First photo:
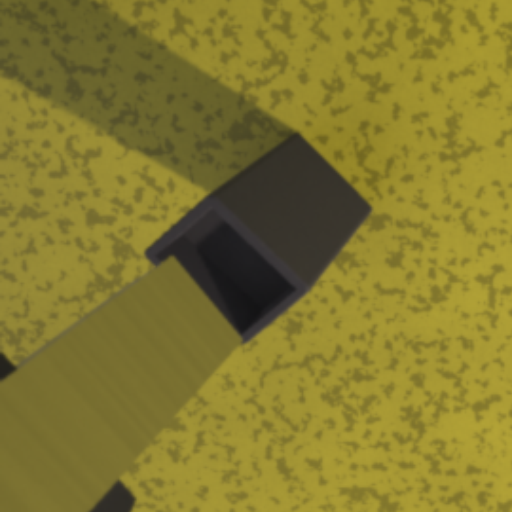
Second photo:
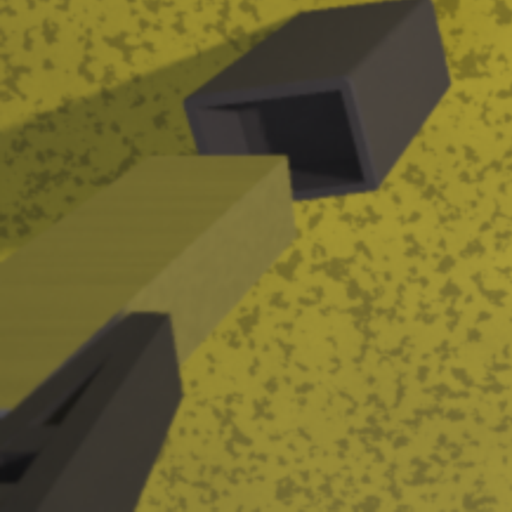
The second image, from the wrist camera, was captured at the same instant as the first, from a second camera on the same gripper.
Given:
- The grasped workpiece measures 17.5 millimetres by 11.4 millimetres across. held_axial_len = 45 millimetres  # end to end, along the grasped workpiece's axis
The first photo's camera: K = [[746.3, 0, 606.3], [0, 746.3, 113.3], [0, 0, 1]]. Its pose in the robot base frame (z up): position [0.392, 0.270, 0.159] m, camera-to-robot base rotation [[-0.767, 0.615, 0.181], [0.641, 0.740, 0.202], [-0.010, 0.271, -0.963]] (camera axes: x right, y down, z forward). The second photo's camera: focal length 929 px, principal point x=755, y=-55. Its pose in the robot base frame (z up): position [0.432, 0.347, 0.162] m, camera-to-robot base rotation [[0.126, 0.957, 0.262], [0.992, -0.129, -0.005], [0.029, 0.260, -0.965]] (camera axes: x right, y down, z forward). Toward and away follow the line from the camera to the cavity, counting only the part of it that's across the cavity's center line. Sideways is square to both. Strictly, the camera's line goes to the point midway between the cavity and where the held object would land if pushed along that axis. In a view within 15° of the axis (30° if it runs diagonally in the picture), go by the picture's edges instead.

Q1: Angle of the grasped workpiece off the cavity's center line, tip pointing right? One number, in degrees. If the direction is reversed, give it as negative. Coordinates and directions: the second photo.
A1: 2

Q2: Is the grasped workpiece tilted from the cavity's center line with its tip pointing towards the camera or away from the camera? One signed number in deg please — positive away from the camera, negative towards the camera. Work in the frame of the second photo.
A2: 0

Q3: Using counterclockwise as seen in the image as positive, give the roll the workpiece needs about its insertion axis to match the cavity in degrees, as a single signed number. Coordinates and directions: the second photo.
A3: 7

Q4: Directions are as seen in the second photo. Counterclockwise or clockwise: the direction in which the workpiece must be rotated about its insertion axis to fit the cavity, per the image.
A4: counterclockwise

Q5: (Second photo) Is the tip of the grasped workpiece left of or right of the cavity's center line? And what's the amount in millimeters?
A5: Left, 0.6 mm
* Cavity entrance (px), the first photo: x=226, y=272
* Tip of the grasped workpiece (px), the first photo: x=181, y=315
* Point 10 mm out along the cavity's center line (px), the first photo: x=196, y=300
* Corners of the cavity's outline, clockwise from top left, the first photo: x=154, y=255, x=210, y=206, x=297, y=289, x=241, y=335
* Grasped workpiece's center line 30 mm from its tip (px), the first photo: x=44, y=438
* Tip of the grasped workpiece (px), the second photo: x=224, y=196
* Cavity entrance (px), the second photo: x=281, y=145
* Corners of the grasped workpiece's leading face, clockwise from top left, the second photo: x=149, y=156, x=286, y=156, x=297, y=236, x=162, y=236
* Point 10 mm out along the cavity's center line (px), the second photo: x=247, y=180
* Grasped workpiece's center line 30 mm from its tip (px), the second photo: x=53, y=348
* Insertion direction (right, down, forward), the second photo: [-0.03, -0.26, 0.97]
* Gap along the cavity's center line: 15.6 mm
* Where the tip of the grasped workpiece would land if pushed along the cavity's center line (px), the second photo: x=280, y=140
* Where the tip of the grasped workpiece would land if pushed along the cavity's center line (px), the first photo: x=229, y=270
